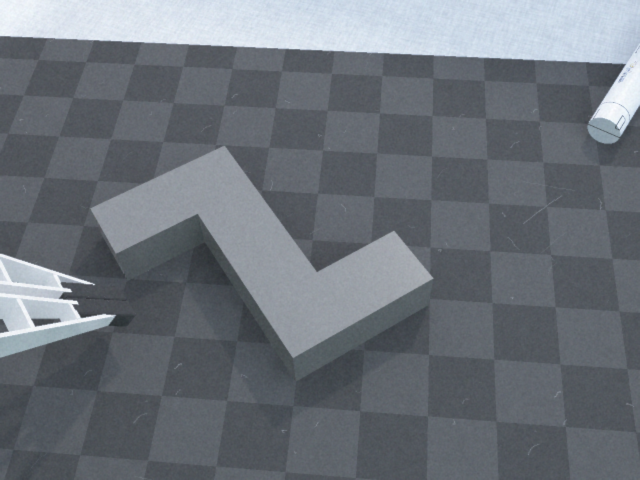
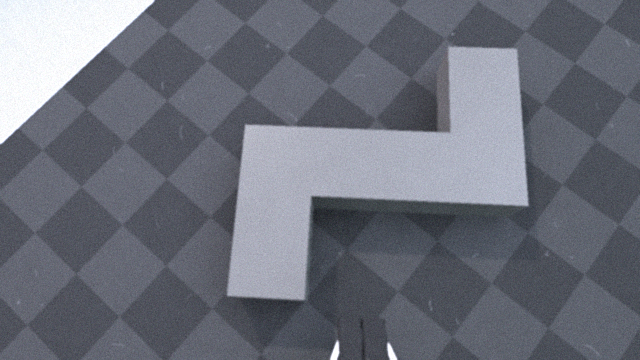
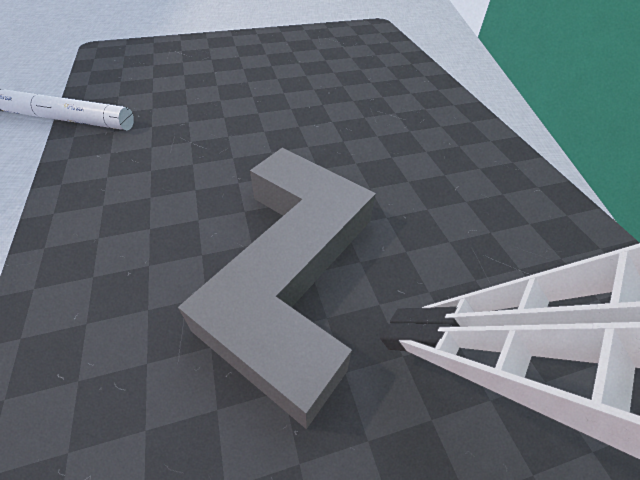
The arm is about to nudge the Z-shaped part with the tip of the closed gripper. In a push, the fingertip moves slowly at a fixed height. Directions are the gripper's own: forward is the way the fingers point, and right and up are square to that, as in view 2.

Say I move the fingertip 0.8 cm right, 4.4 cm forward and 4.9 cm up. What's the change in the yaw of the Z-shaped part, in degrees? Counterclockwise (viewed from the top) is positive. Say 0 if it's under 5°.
0

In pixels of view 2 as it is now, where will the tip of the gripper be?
(381, 152)
